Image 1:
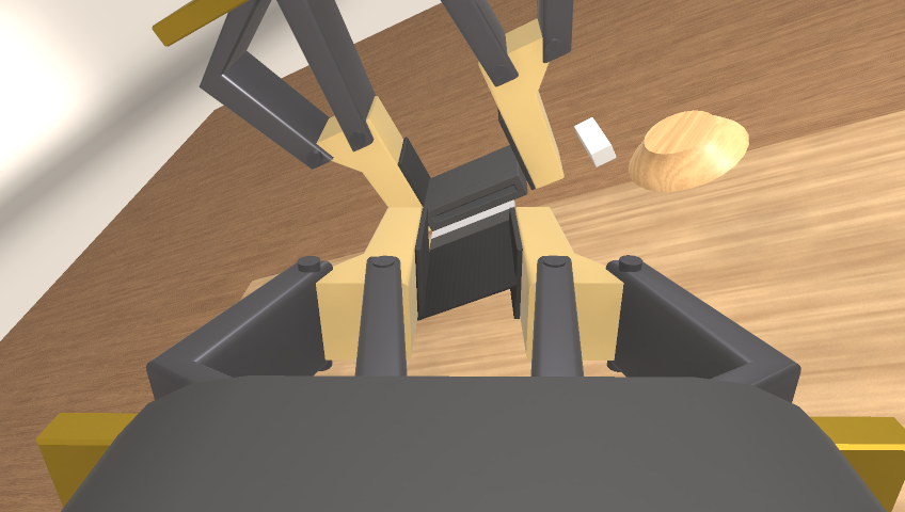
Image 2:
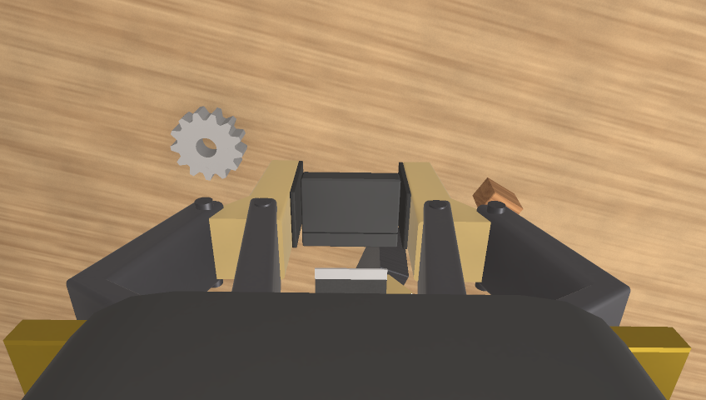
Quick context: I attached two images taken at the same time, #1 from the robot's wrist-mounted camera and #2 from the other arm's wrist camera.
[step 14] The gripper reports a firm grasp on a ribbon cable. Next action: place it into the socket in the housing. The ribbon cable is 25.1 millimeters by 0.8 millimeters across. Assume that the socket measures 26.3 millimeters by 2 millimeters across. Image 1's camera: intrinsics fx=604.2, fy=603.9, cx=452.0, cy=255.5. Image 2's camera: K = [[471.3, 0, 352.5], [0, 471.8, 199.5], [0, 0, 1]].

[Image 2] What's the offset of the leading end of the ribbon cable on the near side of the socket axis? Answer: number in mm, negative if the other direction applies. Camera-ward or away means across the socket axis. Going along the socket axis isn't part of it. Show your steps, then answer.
Image 2: tip at [351, 268], socket at [349, 242]
Image 1: tip at [472, 217], socket at [473, 204]
Let g be the gap along the axis, d the offset away from image 2's camera, and s the offset to the right in image 2
s ≈ 0.5 mm
In image 2 it looks 9.2 mm out along the axis: 0.89 g - 0.46 d = 9.2
In image 1 it looks 3.7 mm out along the axis: 0.48 g + 0.77 d - 0.43 s = 3.7
Solving: g = 9.8 mm, d = -1.0 mm
=> 1.0

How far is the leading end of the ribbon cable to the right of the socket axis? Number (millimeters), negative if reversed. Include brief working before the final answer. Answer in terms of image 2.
Tip at [351, 268], socket at [349, 242]
Gap along the axis ≈ 9.8 mm
Pushed straight in, it lands at [351, 243]
Its miss has a component of 1.6 px right
Scale that way ≈ 2.95 px/mm
Offset = 1.6 / 2.95 = 0.5 mm
=> 0.5

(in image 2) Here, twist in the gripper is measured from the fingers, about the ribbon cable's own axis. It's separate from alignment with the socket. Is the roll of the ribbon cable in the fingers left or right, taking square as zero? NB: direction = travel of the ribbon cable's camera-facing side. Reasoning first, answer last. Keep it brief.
Across its tip, its midline runs from [315, 268] to [386, 269]
Square in the fingers, that would run from [317, 276] to [382, 261]
So it's rolled about 25° left
=> Left
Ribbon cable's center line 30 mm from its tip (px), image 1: [468, 279]
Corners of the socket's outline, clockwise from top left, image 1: [432, 217], [513, 185], [516, 190], [435, 222]
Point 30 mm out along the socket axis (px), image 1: [469, 260]
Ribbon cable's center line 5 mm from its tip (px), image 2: [350, 281]
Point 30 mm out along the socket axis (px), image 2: [348, 315]
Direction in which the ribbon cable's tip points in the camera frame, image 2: [0.01, -0.93, -0.38]
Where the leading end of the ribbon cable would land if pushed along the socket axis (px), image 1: [474, 200]

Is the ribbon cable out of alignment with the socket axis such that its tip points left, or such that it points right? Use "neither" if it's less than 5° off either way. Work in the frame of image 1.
neither
